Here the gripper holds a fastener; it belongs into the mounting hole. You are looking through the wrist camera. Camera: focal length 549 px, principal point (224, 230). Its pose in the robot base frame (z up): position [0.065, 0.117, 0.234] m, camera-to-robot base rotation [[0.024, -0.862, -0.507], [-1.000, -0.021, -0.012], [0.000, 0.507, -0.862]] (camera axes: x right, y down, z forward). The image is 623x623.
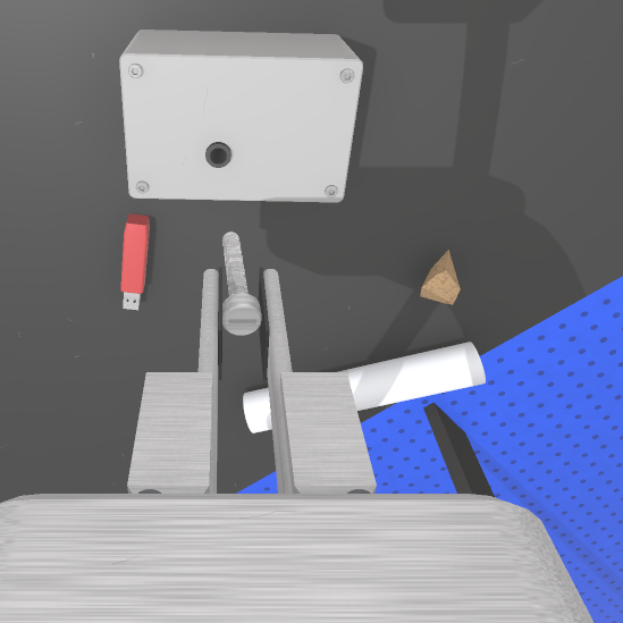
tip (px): (230, 238)
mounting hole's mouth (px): (218, 156)
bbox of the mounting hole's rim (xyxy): [209, 148, 226, 164]
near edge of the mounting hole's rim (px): (218, 148)
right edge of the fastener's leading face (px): (238, 238)
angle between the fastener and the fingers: 4°
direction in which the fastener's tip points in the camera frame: [-0.06, -0.51, 0.86]
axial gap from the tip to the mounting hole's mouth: 22.4 mm
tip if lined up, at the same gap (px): (217, 182)
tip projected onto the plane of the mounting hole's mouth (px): (230, 208)
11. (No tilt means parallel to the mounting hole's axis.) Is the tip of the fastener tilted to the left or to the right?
The tip is tilted to the left.
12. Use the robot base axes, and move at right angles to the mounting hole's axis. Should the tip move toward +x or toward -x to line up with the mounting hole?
+x
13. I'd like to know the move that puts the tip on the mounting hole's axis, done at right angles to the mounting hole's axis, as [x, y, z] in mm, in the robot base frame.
[21.9, 5.0, 0.0]
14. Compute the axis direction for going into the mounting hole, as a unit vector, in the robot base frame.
[0.00, 0.00, -1.00]
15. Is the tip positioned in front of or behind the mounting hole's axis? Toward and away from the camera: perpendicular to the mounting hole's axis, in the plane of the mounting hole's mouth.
behind
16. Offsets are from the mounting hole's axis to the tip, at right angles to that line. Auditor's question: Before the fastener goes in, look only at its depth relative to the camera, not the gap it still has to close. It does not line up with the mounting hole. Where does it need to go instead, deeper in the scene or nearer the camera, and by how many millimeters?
Nearer the camera, 22.0 mm
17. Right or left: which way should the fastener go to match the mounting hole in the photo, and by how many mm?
Left, 4.5 mm
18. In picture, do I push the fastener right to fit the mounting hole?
No
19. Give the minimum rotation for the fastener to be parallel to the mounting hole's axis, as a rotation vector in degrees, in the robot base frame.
[-4, 0, 0]
